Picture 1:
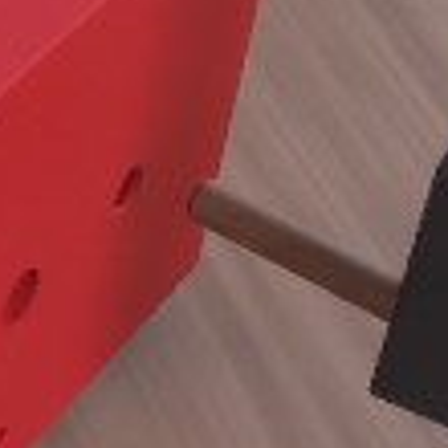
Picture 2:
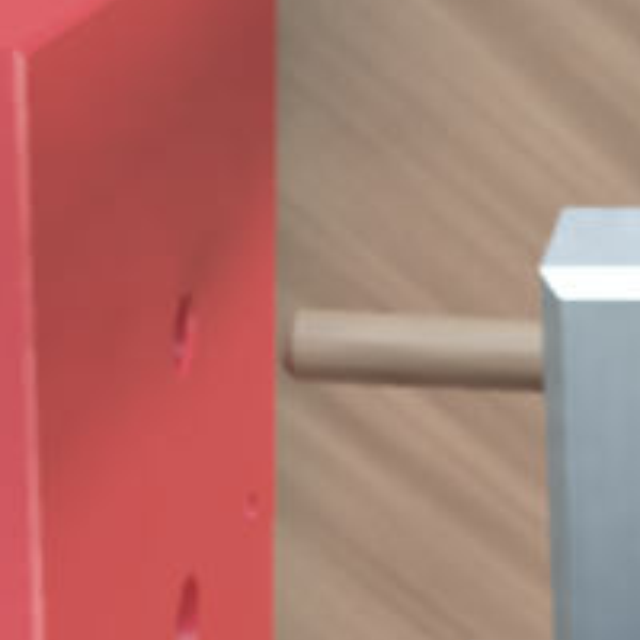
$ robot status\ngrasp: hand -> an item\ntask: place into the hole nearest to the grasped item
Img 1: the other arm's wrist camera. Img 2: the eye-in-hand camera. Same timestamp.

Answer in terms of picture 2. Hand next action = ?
Tilt the item's tail end 2° toward the camera, pivoting on its tip. Shift the item 3.3 mm away from the camera. Then push it straight in.
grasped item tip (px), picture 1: (195, 196)
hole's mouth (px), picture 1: (128, 189)
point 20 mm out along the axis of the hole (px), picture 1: (266, 257)
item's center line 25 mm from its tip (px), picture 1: (374, 289)
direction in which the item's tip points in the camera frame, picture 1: [-0.81, -0.48, 0.34]
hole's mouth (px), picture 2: (184, 335)
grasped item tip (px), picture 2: (286, 345)
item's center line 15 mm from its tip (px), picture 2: (479, 353)
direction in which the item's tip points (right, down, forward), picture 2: [-1.00, -0.05, -0.03]
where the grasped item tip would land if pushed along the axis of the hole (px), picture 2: (175, 336)
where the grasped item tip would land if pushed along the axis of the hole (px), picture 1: (135, 167)
